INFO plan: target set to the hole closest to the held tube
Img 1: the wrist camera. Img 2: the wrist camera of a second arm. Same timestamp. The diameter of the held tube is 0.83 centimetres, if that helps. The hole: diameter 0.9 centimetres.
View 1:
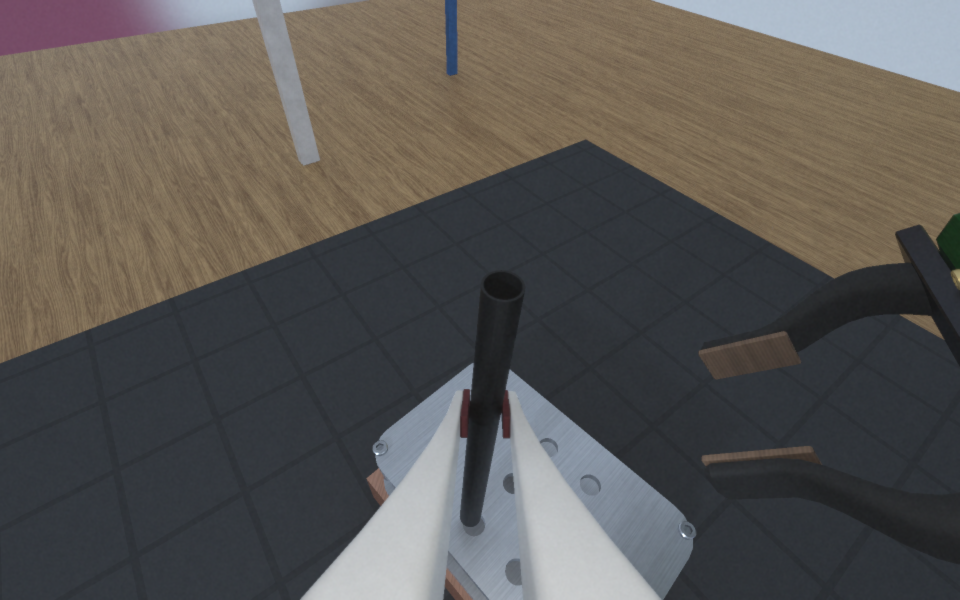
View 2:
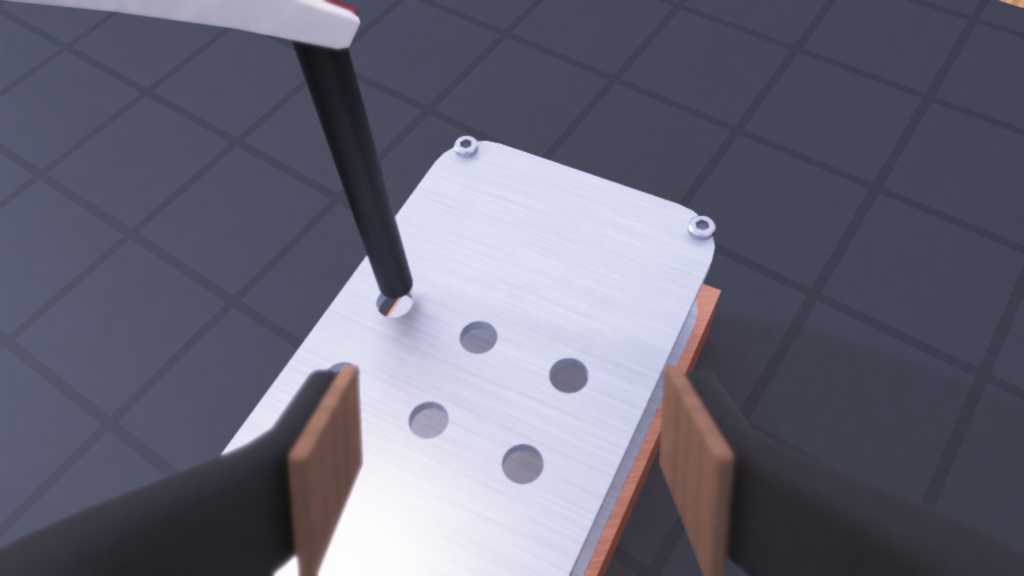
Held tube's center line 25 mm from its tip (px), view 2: (376, 221)
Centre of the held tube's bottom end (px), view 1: (470, 515)

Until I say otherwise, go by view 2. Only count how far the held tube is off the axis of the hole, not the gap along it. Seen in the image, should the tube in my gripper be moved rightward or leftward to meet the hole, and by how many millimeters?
Leftward, 1.6 mm
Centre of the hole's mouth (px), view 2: (394, 301)
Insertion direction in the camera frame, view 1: [-0.03, 0.68, 0.73]
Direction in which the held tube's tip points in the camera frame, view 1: [-0.06, 0.68, 0.73]
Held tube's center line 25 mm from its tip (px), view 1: (473, 492)
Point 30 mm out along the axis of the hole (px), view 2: (369, 225)
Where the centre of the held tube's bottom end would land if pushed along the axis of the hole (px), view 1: (470, 519)
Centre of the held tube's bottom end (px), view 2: (395, 283)

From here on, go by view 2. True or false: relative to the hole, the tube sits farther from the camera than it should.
True
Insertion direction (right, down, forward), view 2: [0.05, 0.55, 0.83]
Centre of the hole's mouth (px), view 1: (474, 524)
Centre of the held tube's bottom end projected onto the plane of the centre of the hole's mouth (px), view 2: (399, 294)
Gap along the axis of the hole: 4.7 mm

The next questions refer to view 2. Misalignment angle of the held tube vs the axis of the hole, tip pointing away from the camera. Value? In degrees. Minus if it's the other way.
2

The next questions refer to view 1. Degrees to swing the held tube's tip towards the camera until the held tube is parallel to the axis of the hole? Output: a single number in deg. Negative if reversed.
0

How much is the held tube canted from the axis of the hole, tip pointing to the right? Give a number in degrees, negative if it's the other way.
-2

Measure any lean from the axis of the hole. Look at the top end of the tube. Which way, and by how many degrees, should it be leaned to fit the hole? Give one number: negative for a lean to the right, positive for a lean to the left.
+2°
